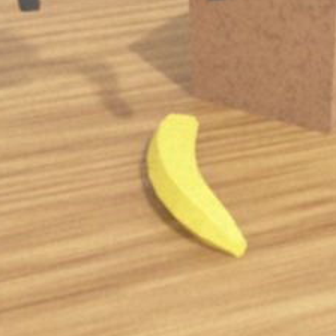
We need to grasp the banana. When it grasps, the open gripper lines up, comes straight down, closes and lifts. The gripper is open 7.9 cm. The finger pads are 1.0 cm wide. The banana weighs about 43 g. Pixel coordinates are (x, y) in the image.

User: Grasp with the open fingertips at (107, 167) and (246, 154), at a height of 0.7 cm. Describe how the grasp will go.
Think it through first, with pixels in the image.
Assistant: Way in: clear.
The fingers overlap it by 1.5 cm from their tips.
Width at the pads: 2.7 cm
Once gripped, the pads press on it about 5° from head-on.
Weight: about 43 g
Center of mass: (182, 172), 1.8 cm horizontally from the middle of where it's gripped
The pads can hold that.
Answer: It's held firmly, and lifts cleanly.
